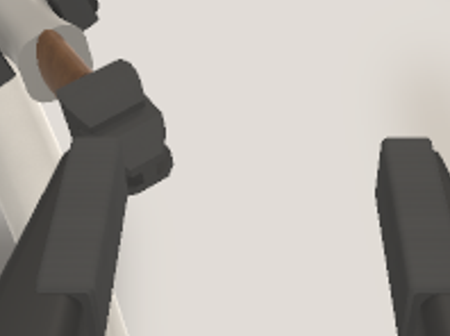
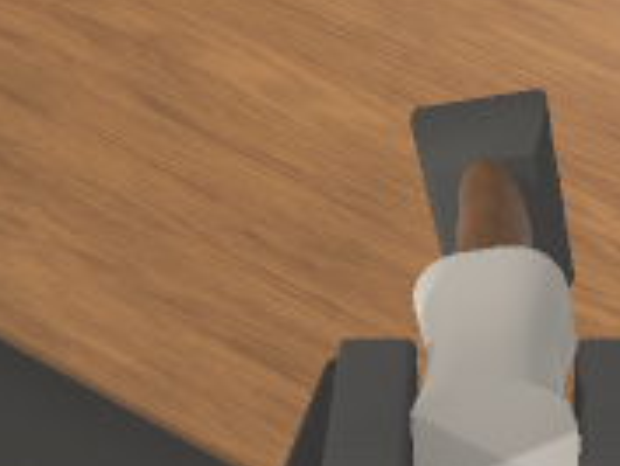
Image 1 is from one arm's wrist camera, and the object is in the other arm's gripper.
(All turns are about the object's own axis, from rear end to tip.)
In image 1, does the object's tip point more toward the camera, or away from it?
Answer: toward
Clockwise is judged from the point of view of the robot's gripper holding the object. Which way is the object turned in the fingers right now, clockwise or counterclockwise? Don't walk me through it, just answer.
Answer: counterclockwise
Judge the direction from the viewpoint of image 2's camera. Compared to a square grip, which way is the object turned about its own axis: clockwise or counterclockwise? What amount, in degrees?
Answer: counterclockwise, 10°
